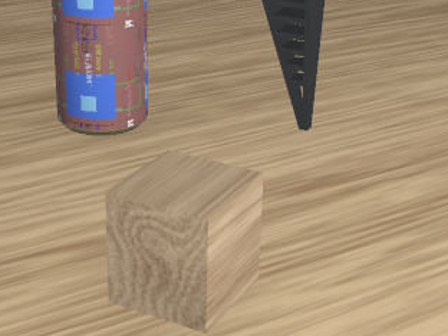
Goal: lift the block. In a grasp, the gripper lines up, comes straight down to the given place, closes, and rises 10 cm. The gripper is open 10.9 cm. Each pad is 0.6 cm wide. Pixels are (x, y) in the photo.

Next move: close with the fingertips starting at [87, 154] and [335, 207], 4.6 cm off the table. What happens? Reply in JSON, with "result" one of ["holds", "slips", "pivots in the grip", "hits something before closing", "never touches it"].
{"result": "holds"}
